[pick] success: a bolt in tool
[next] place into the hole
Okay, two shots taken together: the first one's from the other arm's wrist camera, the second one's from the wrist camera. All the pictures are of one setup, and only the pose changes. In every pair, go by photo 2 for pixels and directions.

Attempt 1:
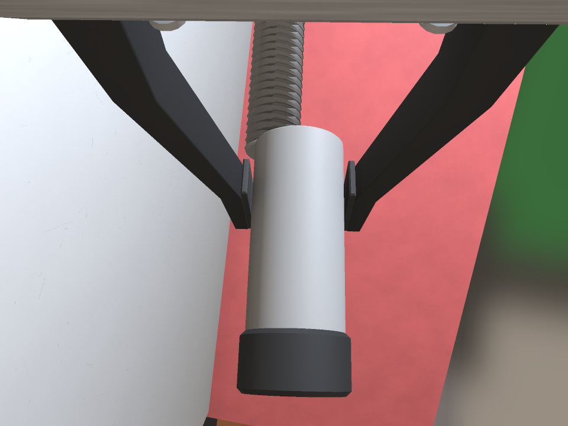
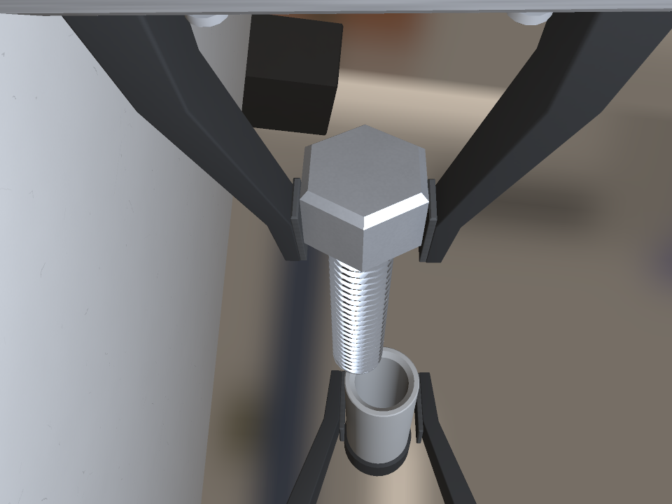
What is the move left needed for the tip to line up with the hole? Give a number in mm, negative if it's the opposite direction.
-10

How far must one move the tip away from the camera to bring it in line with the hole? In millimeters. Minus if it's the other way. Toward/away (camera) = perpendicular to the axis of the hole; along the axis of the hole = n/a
-10

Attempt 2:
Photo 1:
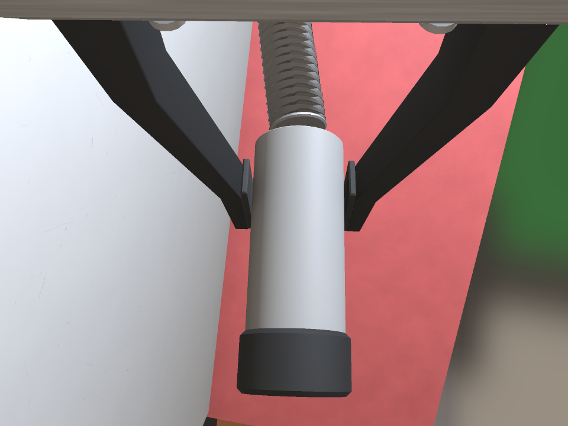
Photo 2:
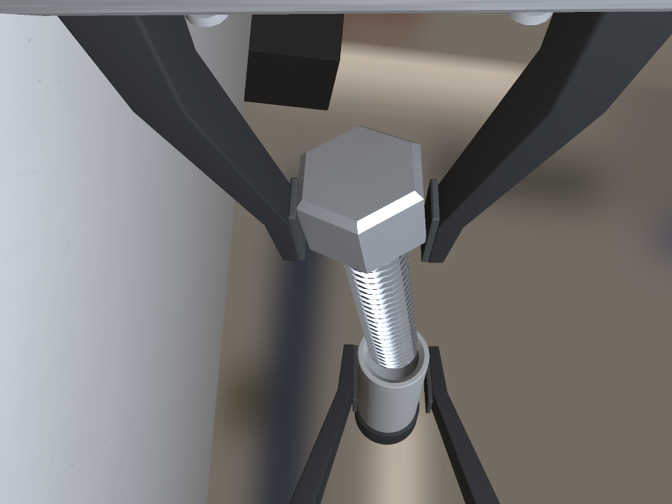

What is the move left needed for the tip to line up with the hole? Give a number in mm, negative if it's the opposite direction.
0

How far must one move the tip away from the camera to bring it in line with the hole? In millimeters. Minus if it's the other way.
0

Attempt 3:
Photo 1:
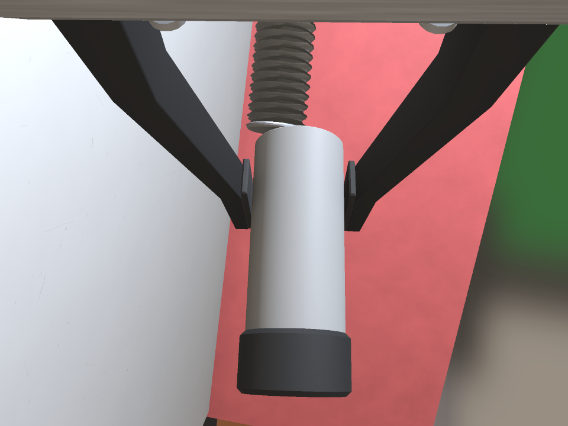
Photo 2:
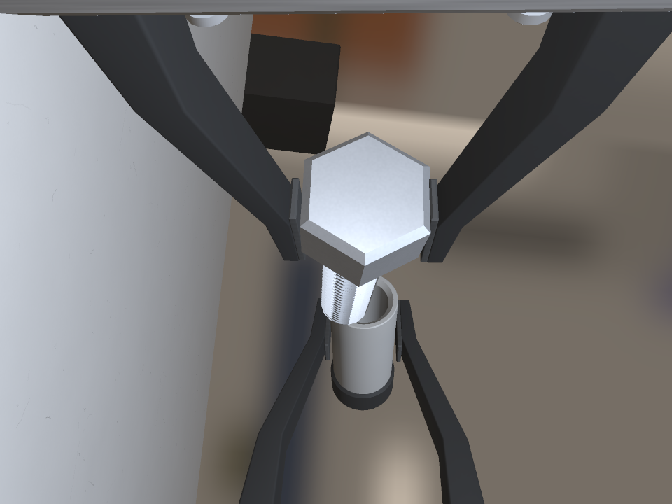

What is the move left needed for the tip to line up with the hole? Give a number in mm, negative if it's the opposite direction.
-8

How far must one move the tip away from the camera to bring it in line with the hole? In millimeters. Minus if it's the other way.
4

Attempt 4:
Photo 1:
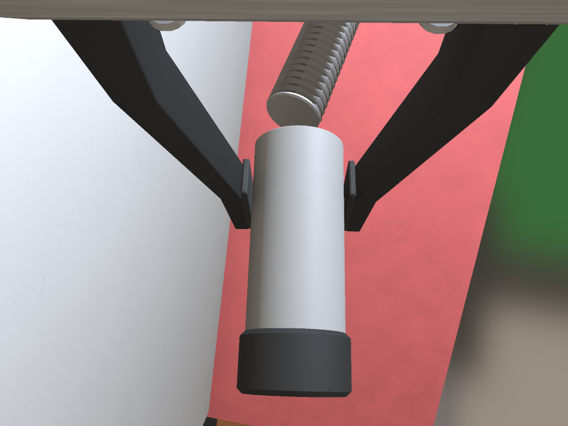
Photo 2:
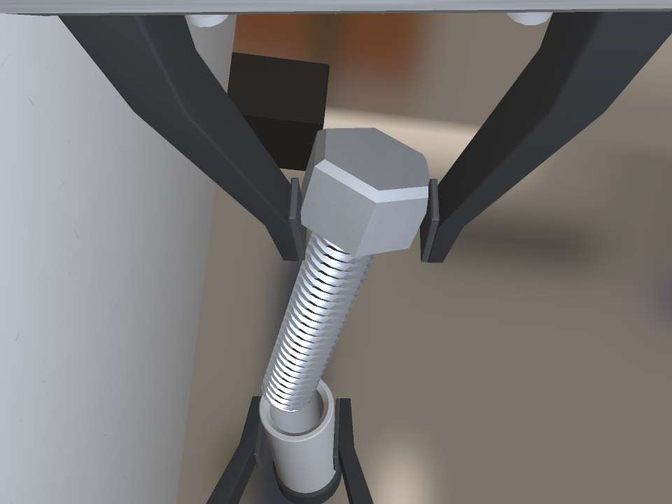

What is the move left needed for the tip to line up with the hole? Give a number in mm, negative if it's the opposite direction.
-2

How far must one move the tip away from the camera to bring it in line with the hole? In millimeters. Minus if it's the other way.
-1

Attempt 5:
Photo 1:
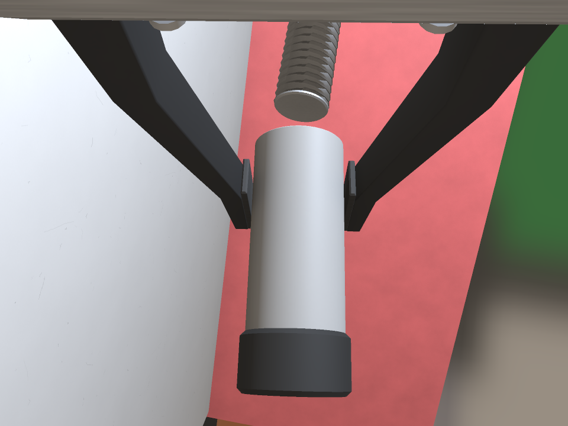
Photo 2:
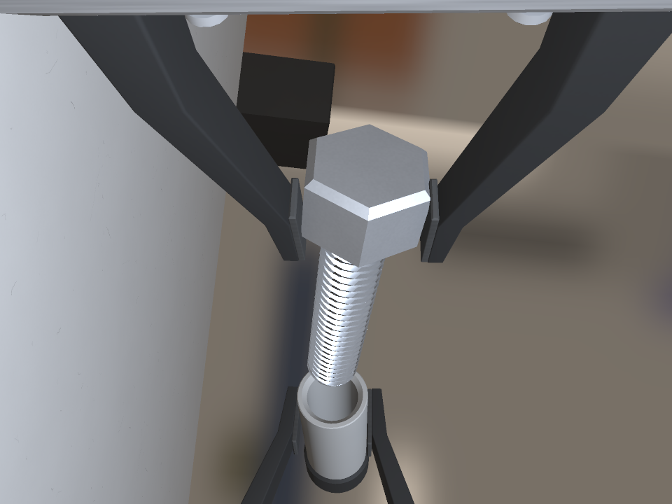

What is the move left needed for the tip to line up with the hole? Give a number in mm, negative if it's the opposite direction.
1

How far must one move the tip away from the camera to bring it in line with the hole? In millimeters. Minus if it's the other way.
-4
